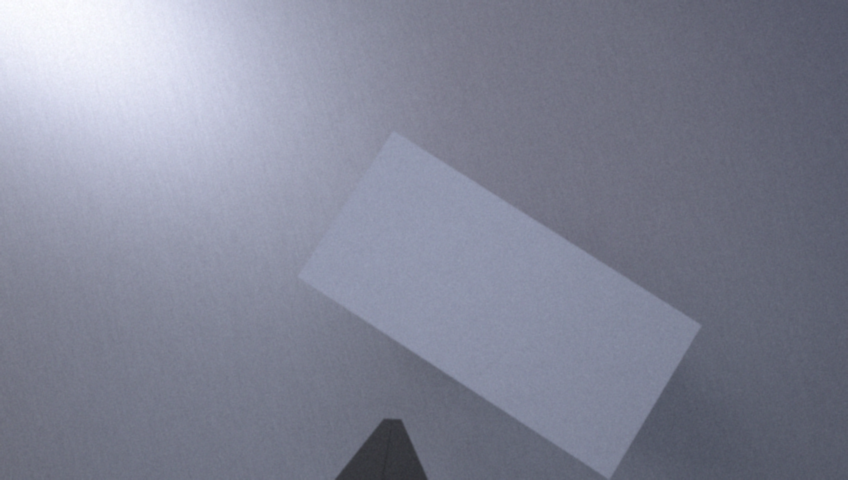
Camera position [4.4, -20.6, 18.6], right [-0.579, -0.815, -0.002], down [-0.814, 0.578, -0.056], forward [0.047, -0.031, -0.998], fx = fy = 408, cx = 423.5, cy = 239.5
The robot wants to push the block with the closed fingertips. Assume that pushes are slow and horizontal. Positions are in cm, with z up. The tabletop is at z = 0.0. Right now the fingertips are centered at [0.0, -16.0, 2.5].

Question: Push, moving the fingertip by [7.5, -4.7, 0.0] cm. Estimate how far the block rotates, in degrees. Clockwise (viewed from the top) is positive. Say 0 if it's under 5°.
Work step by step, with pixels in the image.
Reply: The push goes from [392, 427] to [380, 197].
In the image, it goes mostly up.
The center of mass is at [483, 293].
The push's line passes left of the center of mass.
Pushing up, left of the center of mass, turns it clockwise.
Answer: 33

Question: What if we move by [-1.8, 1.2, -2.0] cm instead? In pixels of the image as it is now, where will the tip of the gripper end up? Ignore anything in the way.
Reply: [396, 459]

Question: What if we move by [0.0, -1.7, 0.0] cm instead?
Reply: [429, 400]

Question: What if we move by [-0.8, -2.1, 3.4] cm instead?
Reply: [456, 453]
